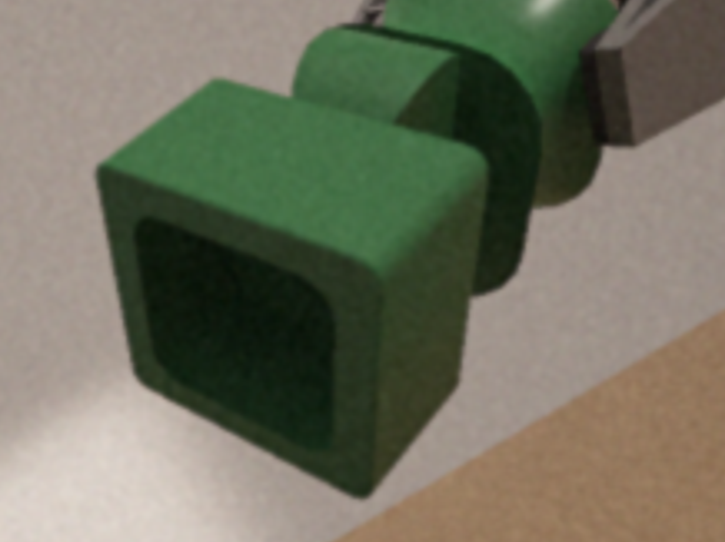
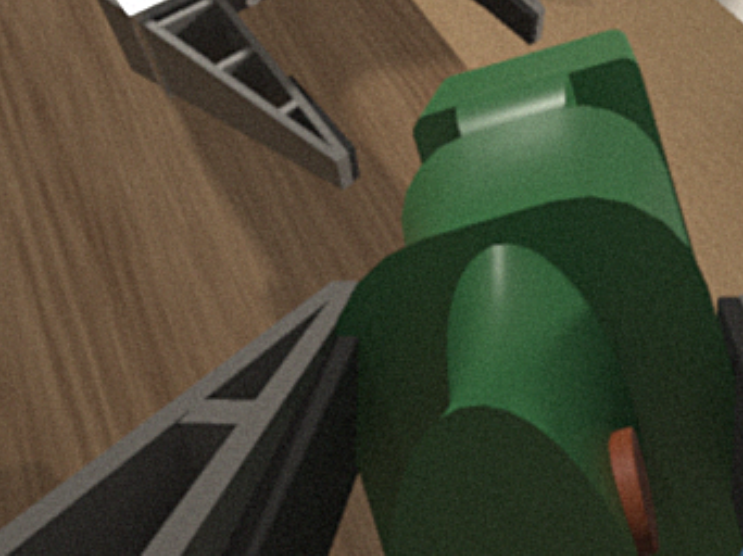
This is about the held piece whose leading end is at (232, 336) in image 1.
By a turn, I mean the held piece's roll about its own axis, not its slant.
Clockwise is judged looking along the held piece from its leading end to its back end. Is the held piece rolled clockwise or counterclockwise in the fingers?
clockwise
